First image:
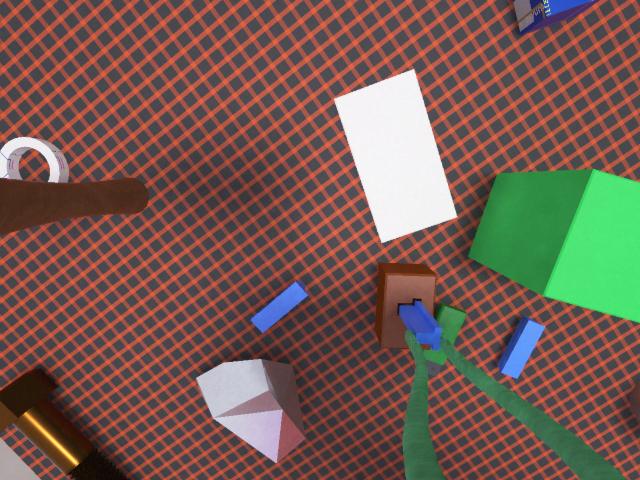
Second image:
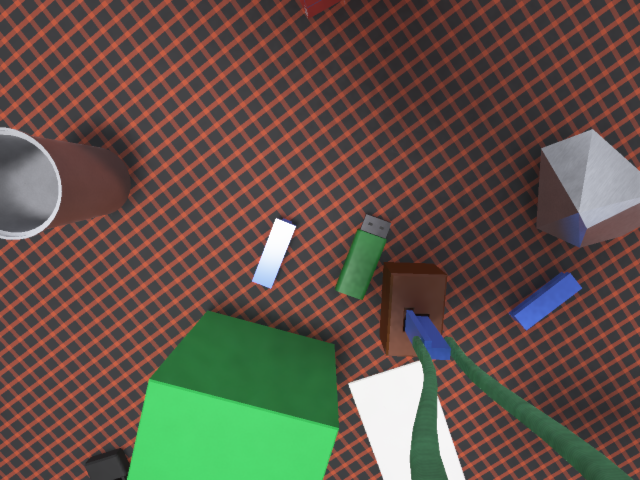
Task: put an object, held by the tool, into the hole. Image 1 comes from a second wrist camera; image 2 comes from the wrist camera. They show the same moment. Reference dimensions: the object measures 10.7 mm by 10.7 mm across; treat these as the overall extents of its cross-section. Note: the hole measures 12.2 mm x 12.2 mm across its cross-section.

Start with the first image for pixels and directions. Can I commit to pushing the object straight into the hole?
Yes. It's lined up and straight, so guide it straight in.

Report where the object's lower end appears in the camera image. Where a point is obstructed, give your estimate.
x=409, y=310

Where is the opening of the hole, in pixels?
x=409, y=309

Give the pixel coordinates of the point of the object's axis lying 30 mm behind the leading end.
x=424, y=333

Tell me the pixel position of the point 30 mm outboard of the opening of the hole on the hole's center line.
x=424, y=332

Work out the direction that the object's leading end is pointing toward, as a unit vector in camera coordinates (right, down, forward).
[0.01, -0.17, 0.99]

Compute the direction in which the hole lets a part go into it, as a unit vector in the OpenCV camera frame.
[0.01, -0.17, 0.99]

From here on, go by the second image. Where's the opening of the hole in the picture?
x=416, y=320

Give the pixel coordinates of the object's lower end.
x=416, y=320

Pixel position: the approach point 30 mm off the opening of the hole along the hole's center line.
x=432, y=346

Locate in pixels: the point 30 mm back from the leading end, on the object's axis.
x=433, y=347

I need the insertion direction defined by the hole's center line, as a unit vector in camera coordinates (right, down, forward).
[0.01, -0.17, 0.99]

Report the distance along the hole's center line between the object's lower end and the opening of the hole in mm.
0.8 mm

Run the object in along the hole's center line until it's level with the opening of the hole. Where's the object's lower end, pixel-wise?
x=416, y=320

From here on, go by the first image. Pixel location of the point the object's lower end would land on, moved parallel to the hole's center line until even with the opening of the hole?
x=409, y=309
